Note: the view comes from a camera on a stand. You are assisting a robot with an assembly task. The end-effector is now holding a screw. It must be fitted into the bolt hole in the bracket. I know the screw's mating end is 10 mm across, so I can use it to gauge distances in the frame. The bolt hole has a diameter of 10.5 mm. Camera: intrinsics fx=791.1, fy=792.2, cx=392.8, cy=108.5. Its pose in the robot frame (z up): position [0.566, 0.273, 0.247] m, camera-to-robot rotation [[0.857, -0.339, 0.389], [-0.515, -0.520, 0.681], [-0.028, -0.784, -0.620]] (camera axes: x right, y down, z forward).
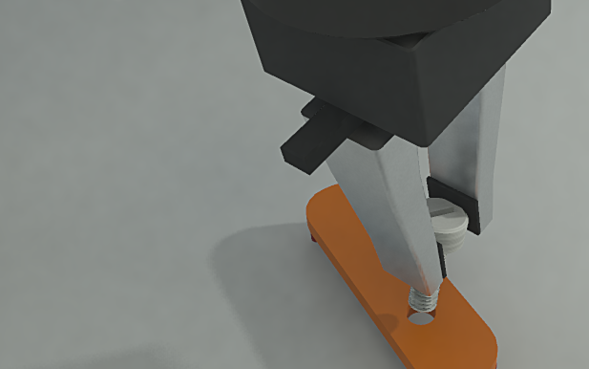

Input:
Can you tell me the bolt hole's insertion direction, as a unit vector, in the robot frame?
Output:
[0.00, 0.00, -1.00]
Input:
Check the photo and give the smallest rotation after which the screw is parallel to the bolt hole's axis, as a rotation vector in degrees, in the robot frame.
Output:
[4, -13, 0]
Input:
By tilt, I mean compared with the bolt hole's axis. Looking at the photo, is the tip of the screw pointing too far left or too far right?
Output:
It's pointing too far left.
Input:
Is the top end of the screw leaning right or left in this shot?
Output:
Right.
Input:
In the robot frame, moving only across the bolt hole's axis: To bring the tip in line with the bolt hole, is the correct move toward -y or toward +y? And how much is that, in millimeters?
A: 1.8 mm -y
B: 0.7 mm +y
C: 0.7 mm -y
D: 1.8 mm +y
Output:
D
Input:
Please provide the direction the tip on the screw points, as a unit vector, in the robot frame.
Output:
[-0.23, -0.08, -0.97]
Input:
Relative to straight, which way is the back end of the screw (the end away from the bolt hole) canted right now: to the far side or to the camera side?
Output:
Far side
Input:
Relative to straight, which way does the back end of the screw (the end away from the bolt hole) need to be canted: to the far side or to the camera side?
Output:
Camera side
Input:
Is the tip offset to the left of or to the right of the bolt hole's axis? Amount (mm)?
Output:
0.5 mm right
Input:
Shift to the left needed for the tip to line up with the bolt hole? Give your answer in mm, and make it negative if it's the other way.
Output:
+0.5
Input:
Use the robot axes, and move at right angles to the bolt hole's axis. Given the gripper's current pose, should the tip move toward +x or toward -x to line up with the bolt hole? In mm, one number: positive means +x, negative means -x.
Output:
+0.6
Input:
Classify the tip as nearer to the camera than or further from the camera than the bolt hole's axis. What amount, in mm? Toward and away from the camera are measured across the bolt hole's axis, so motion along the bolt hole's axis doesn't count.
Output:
1.8 mm nearer
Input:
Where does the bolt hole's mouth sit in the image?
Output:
[420, 312]
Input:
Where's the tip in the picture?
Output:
[422, 303]
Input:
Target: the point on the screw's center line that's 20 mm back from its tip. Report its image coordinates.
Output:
[431, 256]
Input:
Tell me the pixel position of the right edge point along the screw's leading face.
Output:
[435, 304]
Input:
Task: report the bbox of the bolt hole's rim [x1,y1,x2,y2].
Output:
[405, 300, 435, 324]
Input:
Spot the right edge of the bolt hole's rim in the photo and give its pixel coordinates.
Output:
[435, 312]
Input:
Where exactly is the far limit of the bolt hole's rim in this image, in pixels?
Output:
[420, 299]
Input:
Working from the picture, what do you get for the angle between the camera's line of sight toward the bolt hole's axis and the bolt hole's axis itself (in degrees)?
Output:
37
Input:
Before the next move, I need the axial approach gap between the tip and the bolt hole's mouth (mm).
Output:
7.3
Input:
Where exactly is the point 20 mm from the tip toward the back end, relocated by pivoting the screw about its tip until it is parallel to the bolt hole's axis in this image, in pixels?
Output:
[421, 264]
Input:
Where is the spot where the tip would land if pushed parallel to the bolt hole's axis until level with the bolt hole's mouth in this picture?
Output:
[422, 316]
